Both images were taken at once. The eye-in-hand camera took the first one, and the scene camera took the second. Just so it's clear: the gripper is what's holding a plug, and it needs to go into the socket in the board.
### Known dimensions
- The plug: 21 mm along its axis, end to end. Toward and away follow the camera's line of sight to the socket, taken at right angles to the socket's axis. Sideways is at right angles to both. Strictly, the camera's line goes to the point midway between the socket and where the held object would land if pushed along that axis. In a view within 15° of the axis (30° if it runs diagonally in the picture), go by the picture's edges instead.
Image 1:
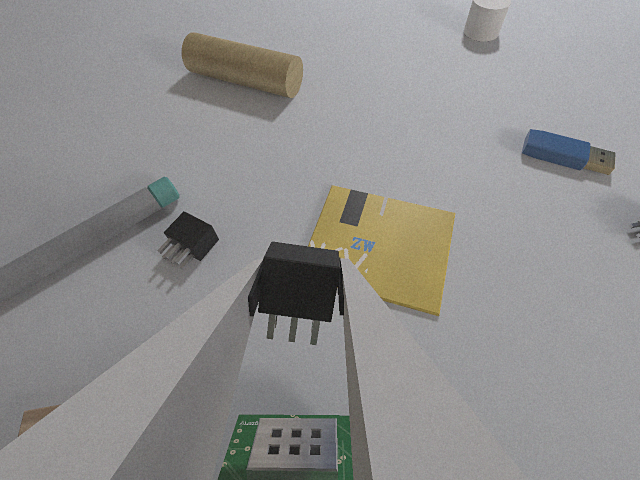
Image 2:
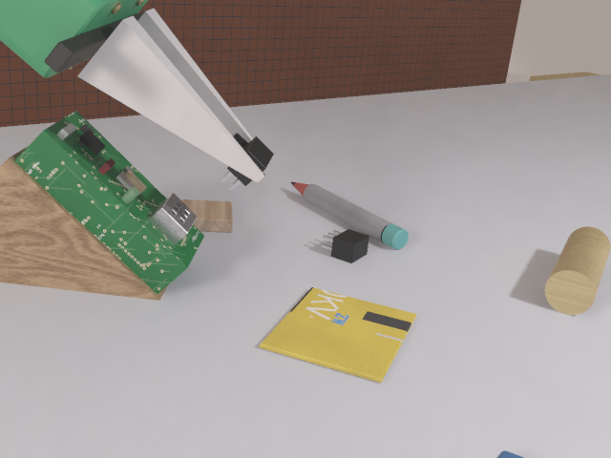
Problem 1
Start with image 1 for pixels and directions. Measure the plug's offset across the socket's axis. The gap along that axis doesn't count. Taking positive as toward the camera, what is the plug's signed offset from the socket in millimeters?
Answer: -4.1 mm
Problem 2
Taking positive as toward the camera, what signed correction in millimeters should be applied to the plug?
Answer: +4.1 mm
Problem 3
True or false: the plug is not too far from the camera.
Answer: False
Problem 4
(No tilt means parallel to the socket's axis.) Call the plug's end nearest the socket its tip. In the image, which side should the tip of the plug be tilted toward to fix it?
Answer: Right
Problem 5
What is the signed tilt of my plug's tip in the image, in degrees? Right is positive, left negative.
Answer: -9°
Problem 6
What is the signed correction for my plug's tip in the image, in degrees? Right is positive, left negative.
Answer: 9°
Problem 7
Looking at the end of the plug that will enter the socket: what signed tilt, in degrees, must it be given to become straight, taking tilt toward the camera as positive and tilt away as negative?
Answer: 2°
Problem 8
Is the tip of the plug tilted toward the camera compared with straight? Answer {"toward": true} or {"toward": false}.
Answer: {"toward": false}
